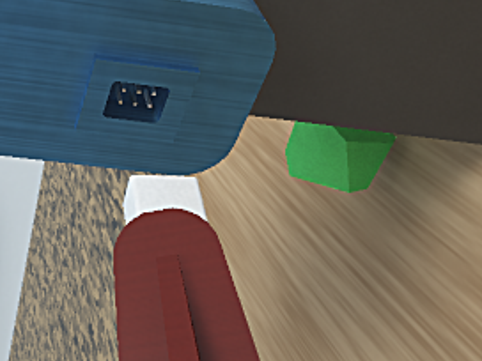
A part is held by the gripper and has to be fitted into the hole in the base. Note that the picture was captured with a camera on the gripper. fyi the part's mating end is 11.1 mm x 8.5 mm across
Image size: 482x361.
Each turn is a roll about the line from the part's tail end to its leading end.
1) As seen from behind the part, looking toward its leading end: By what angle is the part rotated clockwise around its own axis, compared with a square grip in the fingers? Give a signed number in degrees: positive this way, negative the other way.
20
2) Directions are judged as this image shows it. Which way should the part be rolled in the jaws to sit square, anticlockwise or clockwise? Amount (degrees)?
anticlockwise, 20°
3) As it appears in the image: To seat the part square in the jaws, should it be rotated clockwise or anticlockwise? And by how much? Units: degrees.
anticlockwise, 20°
